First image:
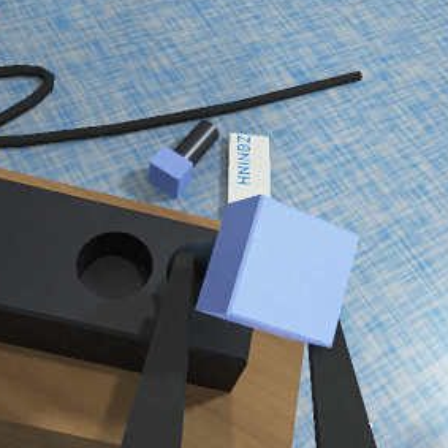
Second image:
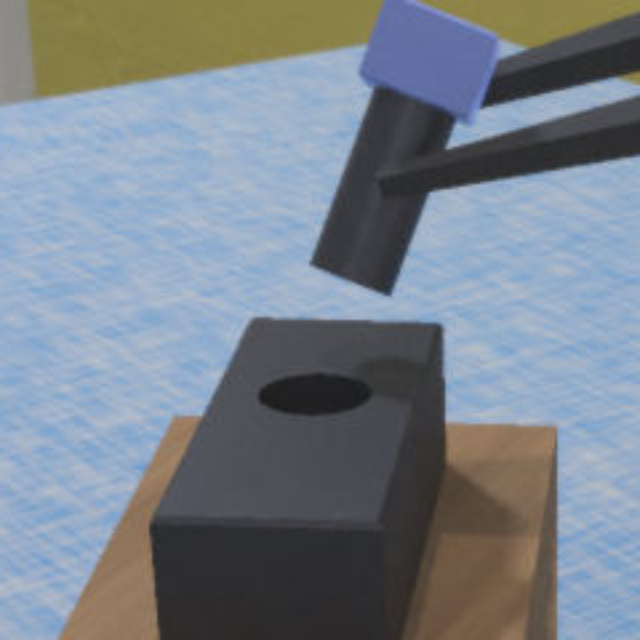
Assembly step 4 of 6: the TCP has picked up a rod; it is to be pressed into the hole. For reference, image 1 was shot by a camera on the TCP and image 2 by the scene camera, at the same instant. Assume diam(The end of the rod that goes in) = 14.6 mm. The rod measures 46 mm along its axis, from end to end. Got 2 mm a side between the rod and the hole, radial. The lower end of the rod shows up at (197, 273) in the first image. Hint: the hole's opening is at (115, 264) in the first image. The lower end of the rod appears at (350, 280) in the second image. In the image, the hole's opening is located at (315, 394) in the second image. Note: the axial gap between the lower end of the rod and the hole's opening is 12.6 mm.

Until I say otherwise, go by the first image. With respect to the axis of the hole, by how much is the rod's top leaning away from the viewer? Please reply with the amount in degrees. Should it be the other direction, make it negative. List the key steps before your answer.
Tip at (197, 273)
30 mm back along its center line: (254, 272)
If it were straight, that would be at (214, 203)
The difference has a component of 55.1 px toward the viewer
At about 4.73 px/mm, that's 55.1 / 4.73 = 11.6 mm
Its top leans asin(11.6 / 30) = 23° that way, so its tip points away from the viewer
=> -23
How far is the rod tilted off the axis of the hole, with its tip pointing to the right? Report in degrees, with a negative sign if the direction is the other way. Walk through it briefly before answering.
Tip at (197, 273)
30 mm back along its center line: (254, 272)
If it were straight, that would be at (214, 203)
The difference has a component of 44.7 px to the right
At about 5.39 px/mm, that's 44.7 / 5.39 = 8.3 mm
Its top leans asin(8.3 / 30) = 16° that way, so its tip points to the left
=> -16
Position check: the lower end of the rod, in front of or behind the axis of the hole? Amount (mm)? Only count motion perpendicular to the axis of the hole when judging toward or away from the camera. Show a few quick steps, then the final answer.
The first image: tip at (197, 273), hole at (115, 264)
The second image: tip at (350, 280), hole at (315, 394)
Let g be the gap along the axis, d the offset away from the first image's camera, and s the offset to the right in the first image
s ≈ 19.4 mm
In the first image it looks -2.8 mm out along the axis: 0.44 g + 0.89 d - 0.13 s = -2.8
In the second image it looks 18.8 mm out along the axis: 0.93 g + 0.36 s = 18.8
Solving: g = 12.7 mm, d = -6.6 mm
=> In front, 6.6 mm
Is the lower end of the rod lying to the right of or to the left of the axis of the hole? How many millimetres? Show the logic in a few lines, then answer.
Tip at (197, 273), hole at (115, 264)
Gap along the axis ≈ 12.6 mm
Pushed straight in, it lands at (191, 295)
Its miss has a component of 79.5 px to the right
Scale that way ≈ 4.09 px/mm
Offset = 79.5 / 4.09 = 19.4 mm
=> Right, 19.4 mm
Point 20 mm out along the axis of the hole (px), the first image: (113, 223)
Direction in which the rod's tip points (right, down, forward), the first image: [-0.43, 0.07, 0.90]
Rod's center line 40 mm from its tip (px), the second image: (433, 54)
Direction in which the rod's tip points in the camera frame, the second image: [-0.37, 0.92, 0.12]
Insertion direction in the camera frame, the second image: [-0.02, 0.88, 0.47]
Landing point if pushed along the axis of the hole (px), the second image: (353, 351)
